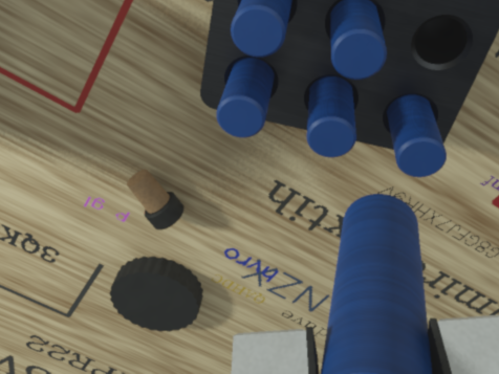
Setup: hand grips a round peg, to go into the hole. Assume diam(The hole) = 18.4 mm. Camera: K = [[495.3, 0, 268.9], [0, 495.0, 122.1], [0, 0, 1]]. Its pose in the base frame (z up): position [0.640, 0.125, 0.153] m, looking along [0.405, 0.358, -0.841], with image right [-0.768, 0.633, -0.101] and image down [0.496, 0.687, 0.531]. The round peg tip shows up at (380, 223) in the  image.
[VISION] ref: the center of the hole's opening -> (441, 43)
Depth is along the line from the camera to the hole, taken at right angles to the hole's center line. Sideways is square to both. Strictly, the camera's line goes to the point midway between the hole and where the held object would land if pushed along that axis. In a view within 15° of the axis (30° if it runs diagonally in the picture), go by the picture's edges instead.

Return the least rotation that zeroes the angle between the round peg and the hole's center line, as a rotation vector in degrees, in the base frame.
[-11, 1, 0]
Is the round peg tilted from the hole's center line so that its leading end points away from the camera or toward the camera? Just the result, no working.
Away
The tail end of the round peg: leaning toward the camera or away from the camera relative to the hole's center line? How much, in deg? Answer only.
Toward, 11 degrees
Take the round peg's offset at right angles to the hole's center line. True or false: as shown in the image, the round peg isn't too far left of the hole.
False
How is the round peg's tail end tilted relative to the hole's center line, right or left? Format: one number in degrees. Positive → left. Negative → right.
3
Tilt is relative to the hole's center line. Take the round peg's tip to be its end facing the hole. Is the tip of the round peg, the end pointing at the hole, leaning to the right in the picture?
Yes
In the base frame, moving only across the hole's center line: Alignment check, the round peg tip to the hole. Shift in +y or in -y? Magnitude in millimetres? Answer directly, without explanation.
+y, 9 mm
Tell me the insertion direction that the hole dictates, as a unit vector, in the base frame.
[0.00, 0.00, -1.00]
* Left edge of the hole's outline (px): (416, 51)
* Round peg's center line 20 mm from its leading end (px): (378, 279)
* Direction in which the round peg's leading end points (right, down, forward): [0.22, -0.38, 0.90]
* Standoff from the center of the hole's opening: 84 mm
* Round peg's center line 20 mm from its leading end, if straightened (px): (388, 292)
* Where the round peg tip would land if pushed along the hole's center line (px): (360, 67)
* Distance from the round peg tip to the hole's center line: 30 mm
